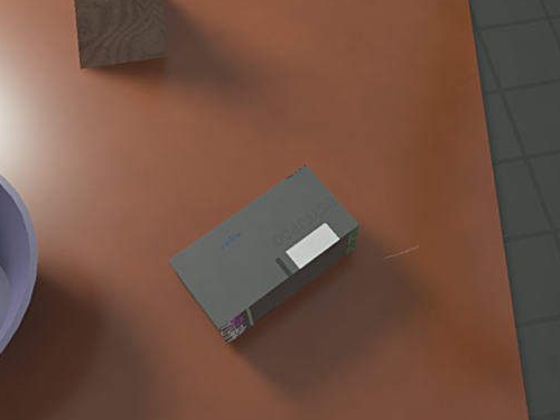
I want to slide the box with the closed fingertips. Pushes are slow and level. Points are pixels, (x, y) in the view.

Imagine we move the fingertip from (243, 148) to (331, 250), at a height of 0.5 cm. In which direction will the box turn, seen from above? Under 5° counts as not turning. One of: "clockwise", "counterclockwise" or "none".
clockwise
